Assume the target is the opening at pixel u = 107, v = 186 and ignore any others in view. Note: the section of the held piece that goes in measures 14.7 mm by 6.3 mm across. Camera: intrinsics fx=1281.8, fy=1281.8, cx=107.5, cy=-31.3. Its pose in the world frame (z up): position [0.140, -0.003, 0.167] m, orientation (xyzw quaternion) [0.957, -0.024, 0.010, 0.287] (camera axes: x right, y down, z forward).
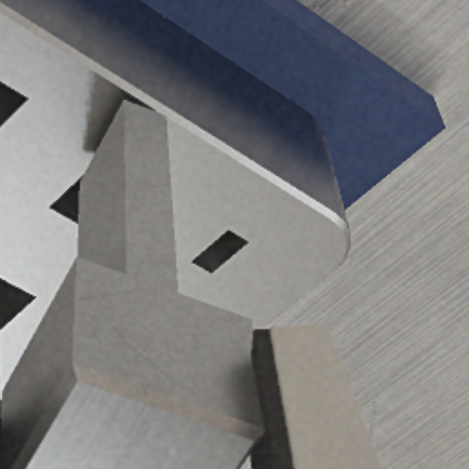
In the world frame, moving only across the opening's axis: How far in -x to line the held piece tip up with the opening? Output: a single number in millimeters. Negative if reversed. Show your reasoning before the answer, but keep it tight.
Move right ≈ -2.3 mm, along [1.00, 0.00, 0.00]
Move away from the camera ≈ 8.9 mm, along [0.00, -1.00, 0.00]
x: -2.3 × 1.0 + 8.9 × 0.0 = -2.3 mm
Answer: 2.3
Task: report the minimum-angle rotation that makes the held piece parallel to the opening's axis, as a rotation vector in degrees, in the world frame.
[7, 2, 0]
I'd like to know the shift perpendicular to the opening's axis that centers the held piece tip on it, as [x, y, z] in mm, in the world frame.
[-2.3, -8.9, 0.0]
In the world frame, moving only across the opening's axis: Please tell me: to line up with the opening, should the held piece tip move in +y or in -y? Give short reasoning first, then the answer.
Move right ≈ -2.3 mm, along [1.00, 0.00, 0.00]
Move away from the camera ≈ 8.9 mm, along [0.00, -1.00, 0.00]
y: -2.3 × 0.0 + 8.9 × -1.0 = -8.9 mm
Answer: -y
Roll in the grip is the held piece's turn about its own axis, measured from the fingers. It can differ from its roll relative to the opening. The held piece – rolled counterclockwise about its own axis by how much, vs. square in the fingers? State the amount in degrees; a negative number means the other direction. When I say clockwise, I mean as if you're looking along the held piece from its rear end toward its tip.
-24
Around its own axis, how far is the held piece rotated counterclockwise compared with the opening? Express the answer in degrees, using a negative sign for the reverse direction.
15
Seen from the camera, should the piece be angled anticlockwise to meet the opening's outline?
No
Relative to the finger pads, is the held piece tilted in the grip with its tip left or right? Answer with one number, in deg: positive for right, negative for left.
2
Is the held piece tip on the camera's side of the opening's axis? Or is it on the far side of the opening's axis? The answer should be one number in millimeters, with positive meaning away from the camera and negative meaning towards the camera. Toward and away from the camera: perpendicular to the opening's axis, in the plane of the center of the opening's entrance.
-8.9
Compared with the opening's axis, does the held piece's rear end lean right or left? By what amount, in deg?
left, 2°
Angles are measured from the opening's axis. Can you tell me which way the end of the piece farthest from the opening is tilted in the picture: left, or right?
Left
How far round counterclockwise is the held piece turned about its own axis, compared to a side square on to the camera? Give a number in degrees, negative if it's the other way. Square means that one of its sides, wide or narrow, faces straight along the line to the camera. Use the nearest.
-25
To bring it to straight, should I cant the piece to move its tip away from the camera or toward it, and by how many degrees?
Tip toward the camera, 7°
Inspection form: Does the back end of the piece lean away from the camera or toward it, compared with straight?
The back end leans 7° toward the camera.
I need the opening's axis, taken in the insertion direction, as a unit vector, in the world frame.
[0.00, 0.00, -1.00]
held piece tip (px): (122, 149)
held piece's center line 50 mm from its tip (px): (126, 431)
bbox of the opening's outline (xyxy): [48, 137, 168, 233]
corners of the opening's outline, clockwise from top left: (48, 207), (122, 137), (168, 164), (93, 233)
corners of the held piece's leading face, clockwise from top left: (124, 99), (166, 116), (121, 196), (79, 181)
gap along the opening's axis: 2.4 mm
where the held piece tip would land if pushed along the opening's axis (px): (121, 137)
